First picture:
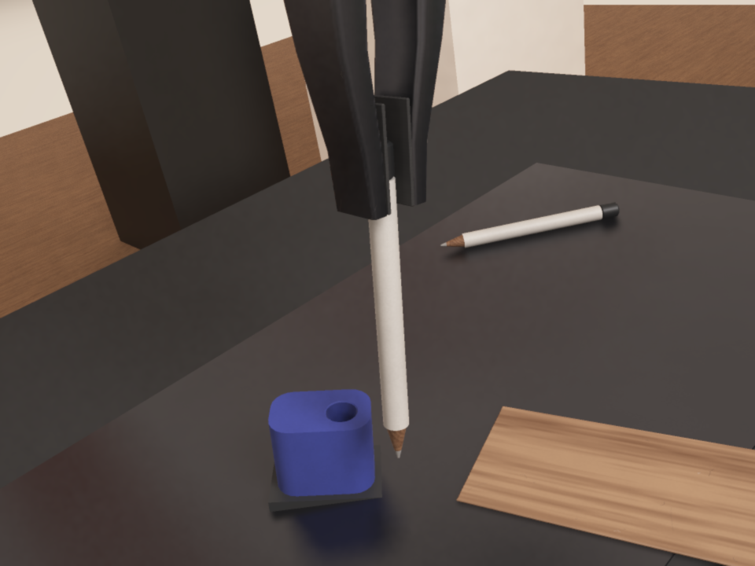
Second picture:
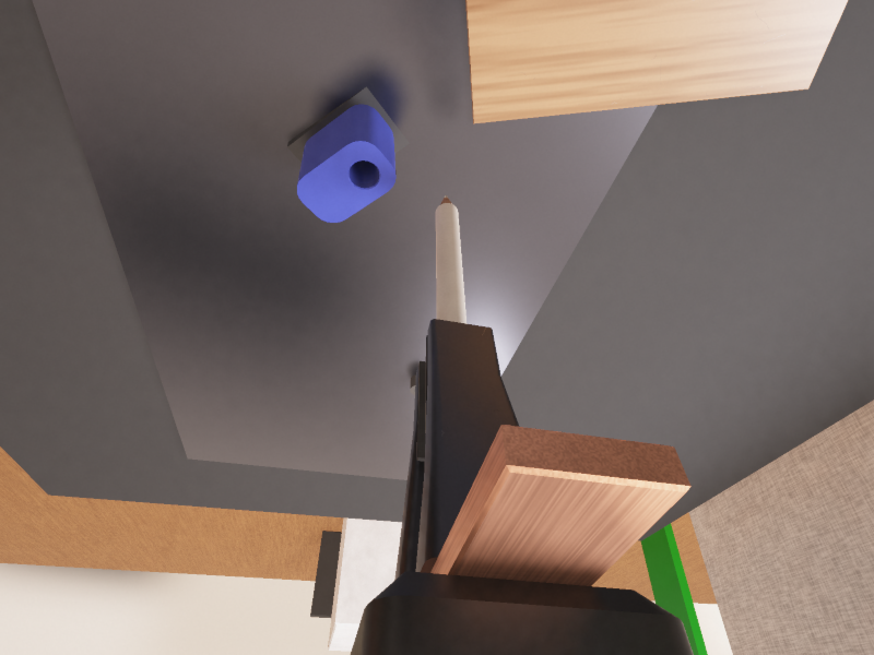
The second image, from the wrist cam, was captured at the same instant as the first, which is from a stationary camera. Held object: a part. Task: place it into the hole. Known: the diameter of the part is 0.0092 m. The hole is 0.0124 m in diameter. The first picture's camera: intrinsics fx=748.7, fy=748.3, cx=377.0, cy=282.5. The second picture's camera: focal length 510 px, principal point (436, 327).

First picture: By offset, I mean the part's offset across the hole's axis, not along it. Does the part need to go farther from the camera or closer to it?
Farther from the camera, by 29.1 mm.
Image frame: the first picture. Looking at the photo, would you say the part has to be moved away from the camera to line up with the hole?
Yes
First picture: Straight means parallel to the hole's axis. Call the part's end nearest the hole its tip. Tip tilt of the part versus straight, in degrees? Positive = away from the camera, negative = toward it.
-7°
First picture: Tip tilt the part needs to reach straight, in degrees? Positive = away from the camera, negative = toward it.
+7°
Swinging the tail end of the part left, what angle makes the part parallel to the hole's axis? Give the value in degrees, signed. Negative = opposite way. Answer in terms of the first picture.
-1
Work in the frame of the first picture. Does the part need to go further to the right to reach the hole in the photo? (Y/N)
N
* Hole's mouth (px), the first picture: (341, 411)
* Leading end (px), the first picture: (398, 457)
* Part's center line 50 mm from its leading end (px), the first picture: (390, 335)
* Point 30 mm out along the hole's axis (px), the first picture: (335, 349)
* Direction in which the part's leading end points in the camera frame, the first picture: [0.06, 0.92, 0.39]
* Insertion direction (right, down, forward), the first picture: [0.05, 0.87, 0.49]
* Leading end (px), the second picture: (445, 196)
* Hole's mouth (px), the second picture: (364, 175)
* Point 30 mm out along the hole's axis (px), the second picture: (363, 217)
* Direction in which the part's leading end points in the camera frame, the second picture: [-0.01, -0.67, 0.75]
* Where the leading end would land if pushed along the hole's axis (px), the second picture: (445, 195)
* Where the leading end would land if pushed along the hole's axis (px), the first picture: (398, 457)
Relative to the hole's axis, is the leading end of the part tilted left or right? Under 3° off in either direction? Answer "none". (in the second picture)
Right
